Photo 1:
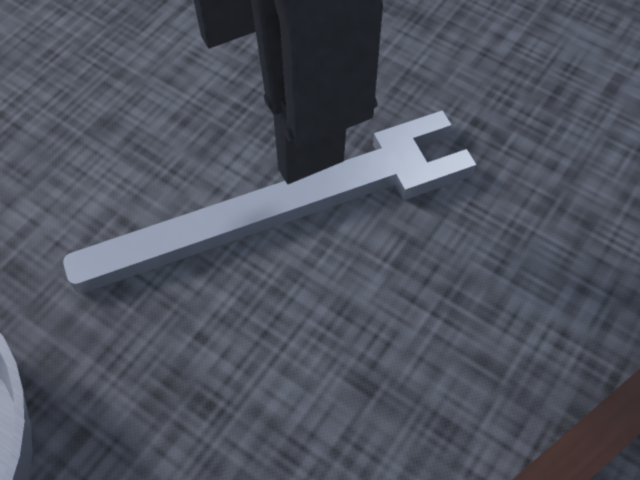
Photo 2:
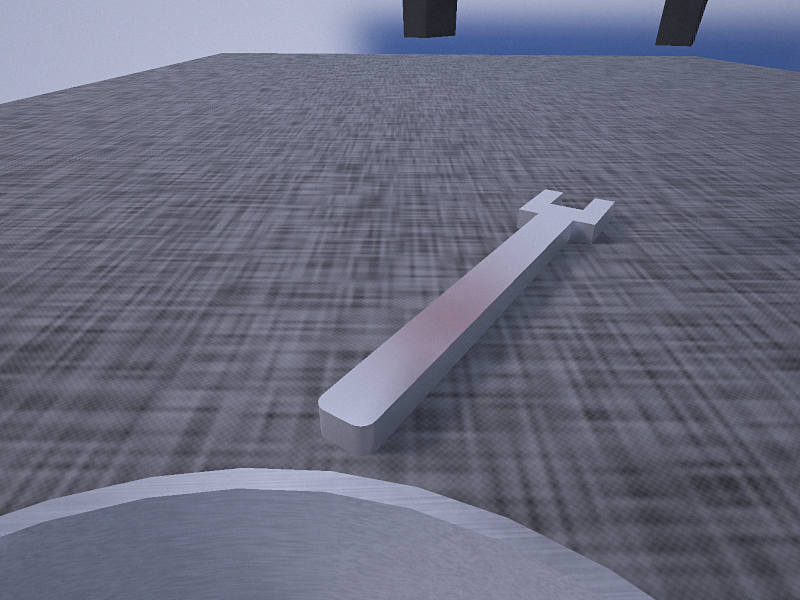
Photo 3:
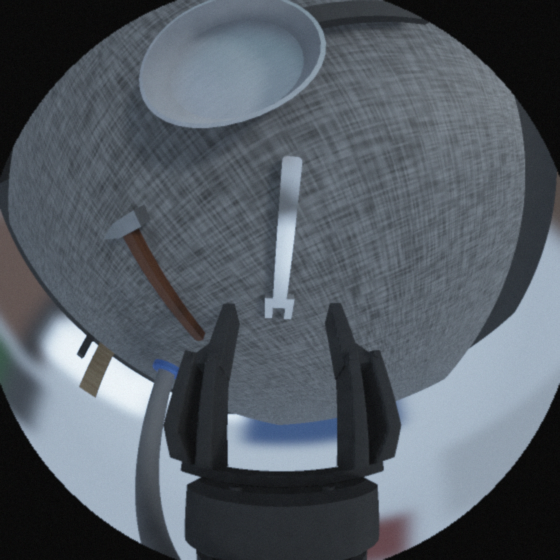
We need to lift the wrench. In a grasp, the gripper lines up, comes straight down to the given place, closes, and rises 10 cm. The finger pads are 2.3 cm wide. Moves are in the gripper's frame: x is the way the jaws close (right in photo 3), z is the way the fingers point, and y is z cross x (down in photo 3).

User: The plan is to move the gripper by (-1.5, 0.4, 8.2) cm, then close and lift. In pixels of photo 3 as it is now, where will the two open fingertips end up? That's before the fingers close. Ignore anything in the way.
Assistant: (238, 259) and (298, 258)

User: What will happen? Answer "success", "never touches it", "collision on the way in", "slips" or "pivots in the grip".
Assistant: success

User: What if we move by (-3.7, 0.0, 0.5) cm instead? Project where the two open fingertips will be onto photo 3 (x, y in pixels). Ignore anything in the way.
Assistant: (194, 308) and (276, 310)

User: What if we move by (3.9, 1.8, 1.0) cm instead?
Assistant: (289, 319) and (363, 316)
